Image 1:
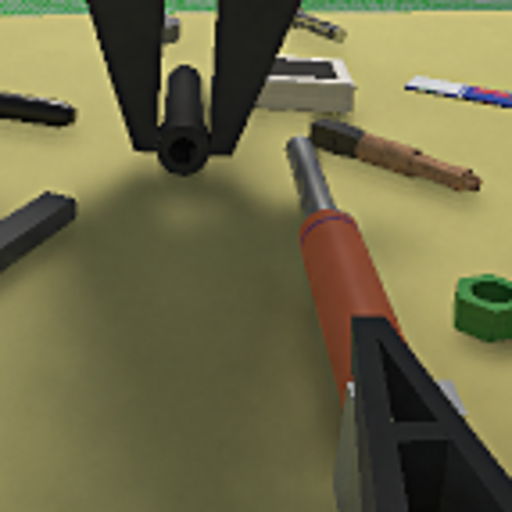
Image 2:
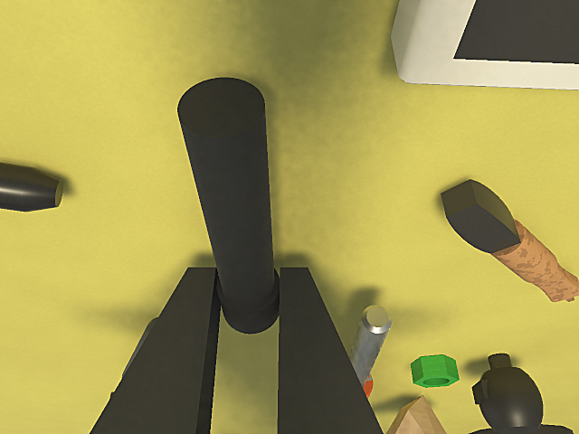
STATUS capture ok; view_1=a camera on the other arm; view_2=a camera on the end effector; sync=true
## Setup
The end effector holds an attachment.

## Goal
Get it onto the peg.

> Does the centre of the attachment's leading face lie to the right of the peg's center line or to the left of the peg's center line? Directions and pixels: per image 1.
Left
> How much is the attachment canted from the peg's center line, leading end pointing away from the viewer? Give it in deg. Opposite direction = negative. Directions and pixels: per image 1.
0
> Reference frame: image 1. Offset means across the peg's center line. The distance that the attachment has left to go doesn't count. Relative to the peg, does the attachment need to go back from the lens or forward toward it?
Back from the lens, 4.5 mm.
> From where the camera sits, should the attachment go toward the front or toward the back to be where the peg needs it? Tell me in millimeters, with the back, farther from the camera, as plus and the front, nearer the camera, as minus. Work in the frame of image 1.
+4.5 mm
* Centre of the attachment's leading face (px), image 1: (183, 151)
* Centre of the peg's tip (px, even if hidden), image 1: (298, 147)
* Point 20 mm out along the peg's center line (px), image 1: (291, 125)
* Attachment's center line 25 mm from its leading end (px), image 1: (183, 123)
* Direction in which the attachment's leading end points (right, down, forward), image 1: [0.11, 0.25, -0.96]
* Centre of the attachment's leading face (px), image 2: (251, 306)
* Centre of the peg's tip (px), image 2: (377, 317)
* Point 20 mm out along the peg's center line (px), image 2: (389, 283)
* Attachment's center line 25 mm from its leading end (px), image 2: (245, 261)
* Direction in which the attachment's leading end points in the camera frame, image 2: [0.00, 0.57, 0.82]
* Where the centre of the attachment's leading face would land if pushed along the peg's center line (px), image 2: (251, 306)
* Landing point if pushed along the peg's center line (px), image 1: (183, 151)
